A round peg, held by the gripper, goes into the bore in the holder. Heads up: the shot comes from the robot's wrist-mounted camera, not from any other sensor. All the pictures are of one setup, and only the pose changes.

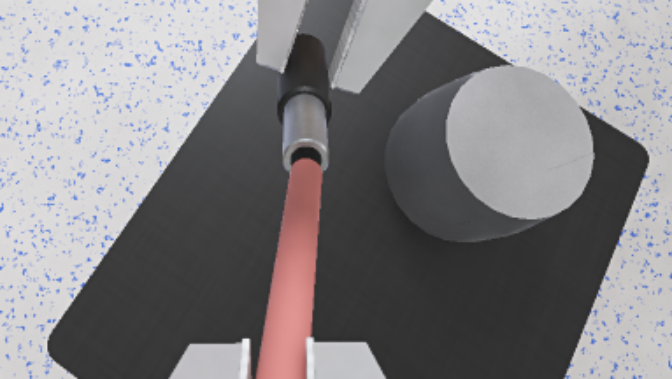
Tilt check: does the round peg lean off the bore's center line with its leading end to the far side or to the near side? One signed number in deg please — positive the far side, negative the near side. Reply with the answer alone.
7

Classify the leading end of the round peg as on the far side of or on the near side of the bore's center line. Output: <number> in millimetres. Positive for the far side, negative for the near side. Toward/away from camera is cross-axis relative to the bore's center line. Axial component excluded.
-1.4

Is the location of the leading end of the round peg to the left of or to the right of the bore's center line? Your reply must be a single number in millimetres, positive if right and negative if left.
0.0

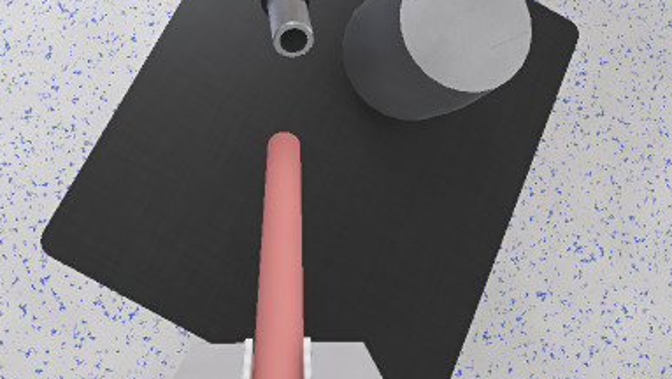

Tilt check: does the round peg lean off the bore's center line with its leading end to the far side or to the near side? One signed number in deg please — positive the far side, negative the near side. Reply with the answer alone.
8

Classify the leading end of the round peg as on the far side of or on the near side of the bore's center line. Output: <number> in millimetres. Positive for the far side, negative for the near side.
3.3

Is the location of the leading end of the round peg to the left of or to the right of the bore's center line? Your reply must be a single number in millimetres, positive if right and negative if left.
-5.4

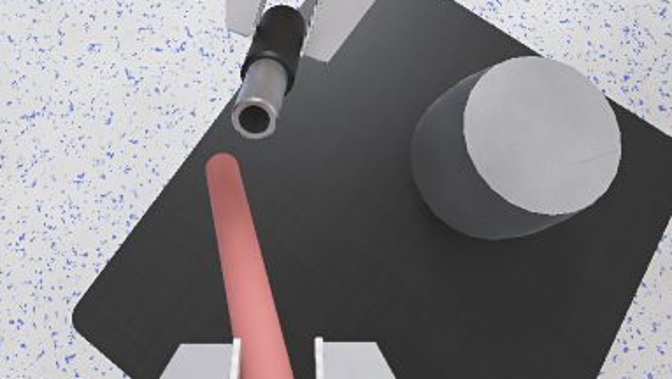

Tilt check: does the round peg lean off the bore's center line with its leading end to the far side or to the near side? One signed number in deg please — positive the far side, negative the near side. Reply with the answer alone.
10

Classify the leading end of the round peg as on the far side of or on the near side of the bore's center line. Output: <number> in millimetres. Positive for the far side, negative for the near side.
5.3

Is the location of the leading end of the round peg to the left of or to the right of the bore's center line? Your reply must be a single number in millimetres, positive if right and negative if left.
-3.1

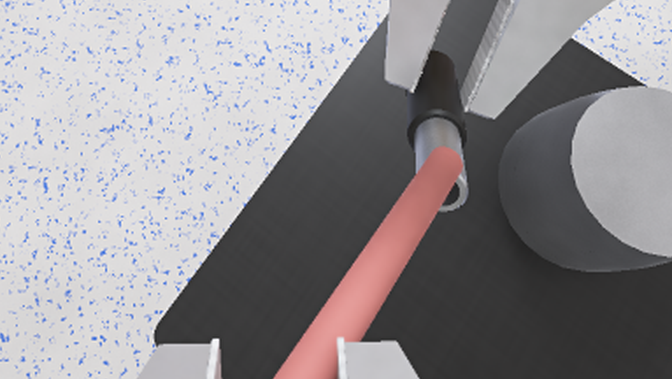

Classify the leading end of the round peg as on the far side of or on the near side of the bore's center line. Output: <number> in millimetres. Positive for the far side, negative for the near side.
-8.1

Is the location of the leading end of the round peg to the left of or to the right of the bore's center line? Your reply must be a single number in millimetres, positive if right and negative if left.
1.3
